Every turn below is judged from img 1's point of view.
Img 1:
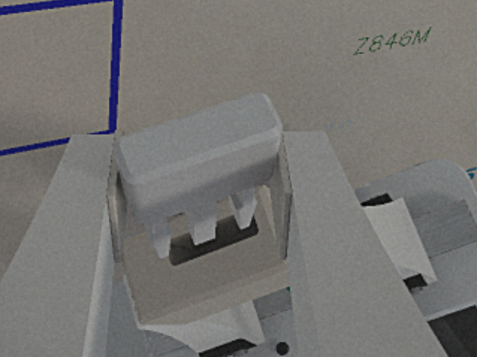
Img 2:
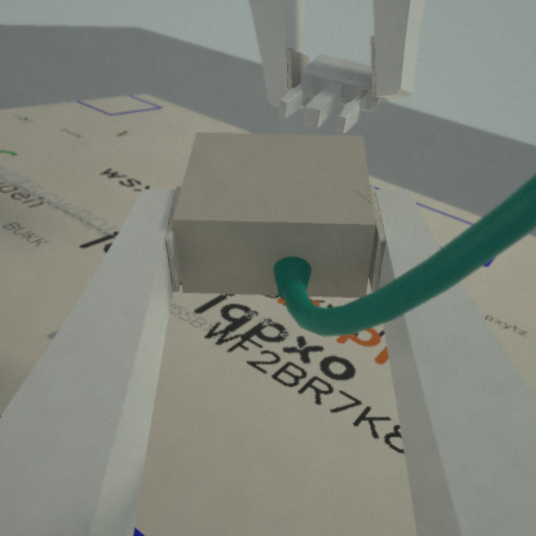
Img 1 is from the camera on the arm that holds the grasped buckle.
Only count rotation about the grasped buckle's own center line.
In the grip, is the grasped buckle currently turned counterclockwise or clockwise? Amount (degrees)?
Counterclockwise, 20 degrees
